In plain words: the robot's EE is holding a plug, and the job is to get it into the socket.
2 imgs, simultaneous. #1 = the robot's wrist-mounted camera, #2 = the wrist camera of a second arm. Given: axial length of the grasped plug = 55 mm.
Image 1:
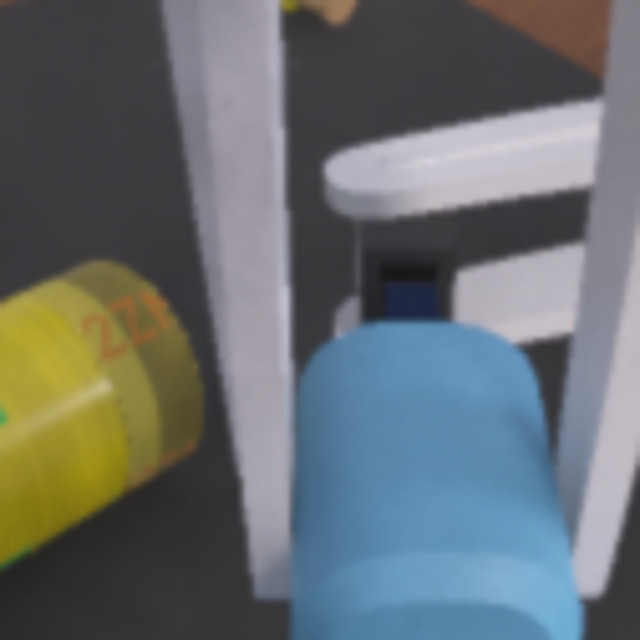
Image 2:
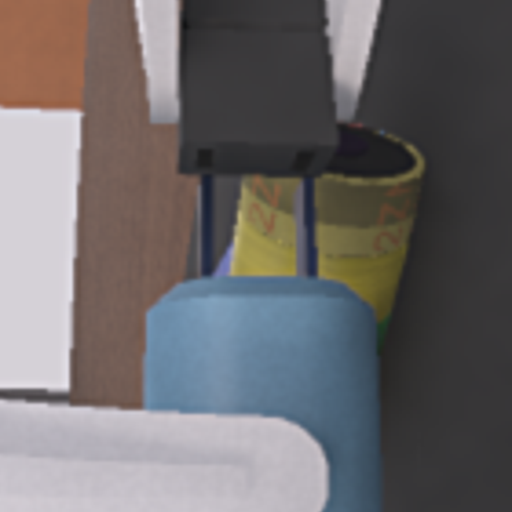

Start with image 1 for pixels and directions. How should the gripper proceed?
It's lined up and straight, so push it straight in.
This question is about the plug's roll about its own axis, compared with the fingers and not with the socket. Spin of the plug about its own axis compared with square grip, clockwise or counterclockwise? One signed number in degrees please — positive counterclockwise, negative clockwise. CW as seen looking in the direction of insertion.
0.0
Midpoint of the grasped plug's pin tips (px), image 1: [408, 329]
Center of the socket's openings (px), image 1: [407, 315]
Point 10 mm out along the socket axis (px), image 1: [411, 361]
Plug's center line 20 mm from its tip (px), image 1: [417, 431]
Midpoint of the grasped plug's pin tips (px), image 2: [255, 182]
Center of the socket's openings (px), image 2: [254, 160]
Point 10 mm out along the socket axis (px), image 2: [256, 233]
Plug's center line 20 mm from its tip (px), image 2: [258, 335]
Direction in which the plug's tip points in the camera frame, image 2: [0.00, -0.93, 0.37]
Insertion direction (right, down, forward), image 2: [0.00, -0.93, 0.37]
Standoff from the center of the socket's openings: 3 mm
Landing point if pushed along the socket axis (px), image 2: [254, 160]
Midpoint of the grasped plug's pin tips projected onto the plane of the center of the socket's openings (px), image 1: [407, 315]
